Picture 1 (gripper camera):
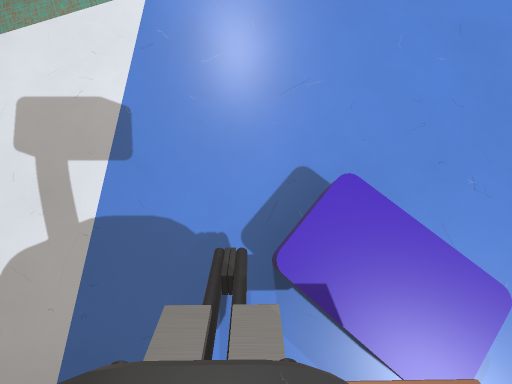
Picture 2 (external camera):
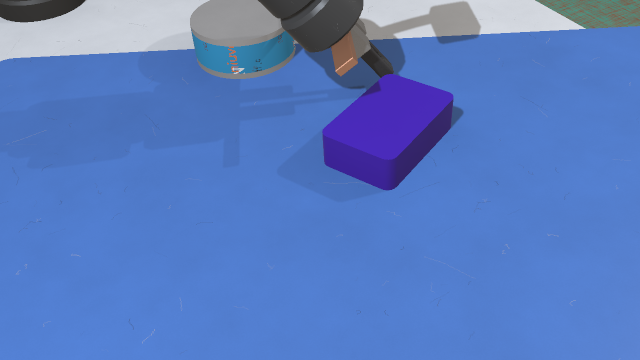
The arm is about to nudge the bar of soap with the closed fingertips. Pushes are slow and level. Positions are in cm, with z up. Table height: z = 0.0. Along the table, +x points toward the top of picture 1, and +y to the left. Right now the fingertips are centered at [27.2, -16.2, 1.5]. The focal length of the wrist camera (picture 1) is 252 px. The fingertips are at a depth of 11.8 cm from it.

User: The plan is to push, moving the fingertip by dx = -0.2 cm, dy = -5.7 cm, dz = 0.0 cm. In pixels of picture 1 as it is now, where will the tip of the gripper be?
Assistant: [352, 260]

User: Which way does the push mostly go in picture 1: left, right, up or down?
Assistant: right

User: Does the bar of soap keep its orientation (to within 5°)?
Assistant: No.

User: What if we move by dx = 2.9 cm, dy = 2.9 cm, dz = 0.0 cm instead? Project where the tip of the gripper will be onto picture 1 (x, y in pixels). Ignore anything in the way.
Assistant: [173, 196]

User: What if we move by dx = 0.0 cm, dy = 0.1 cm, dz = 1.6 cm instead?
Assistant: [224, 256]

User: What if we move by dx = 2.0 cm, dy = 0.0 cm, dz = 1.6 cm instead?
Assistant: [229, 207]
